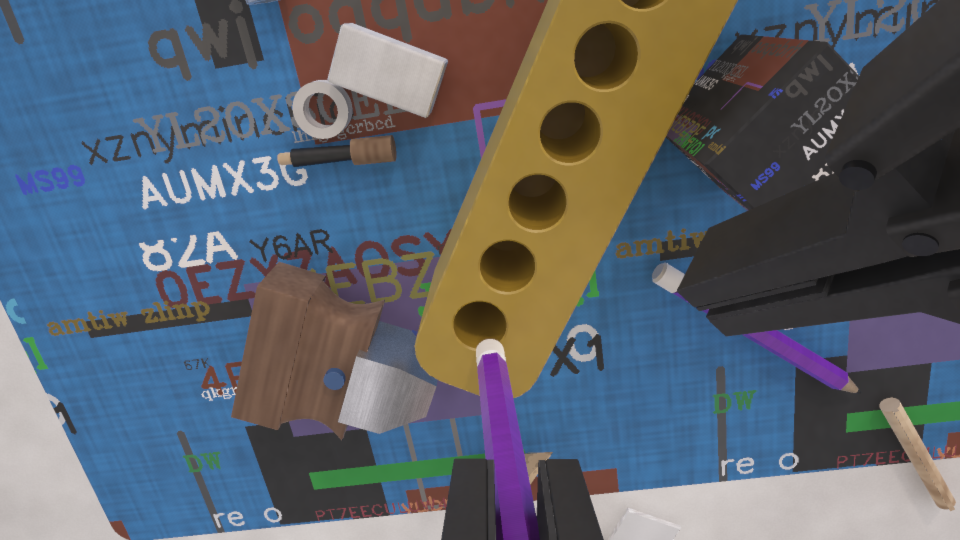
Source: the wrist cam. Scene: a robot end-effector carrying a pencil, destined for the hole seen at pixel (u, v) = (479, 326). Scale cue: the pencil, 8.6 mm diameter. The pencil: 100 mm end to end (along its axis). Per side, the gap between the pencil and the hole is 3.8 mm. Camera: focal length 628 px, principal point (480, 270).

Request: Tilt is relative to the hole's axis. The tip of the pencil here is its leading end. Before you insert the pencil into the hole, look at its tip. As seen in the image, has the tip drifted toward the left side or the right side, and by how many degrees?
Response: The left side, 4 degrees
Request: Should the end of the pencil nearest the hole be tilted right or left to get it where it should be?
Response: right
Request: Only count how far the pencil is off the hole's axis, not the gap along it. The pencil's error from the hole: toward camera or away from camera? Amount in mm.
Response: Away from camera, 7.4 mm.
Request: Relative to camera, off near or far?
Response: Far
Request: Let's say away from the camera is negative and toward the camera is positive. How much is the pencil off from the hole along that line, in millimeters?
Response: -7.4 mm
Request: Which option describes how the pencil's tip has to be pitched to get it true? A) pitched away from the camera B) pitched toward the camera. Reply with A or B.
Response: B
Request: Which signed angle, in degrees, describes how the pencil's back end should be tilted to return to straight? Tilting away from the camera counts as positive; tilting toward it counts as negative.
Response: +5°
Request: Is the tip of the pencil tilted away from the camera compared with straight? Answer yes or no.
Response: yes
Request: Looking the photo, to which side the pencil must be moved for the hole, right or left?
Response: Left
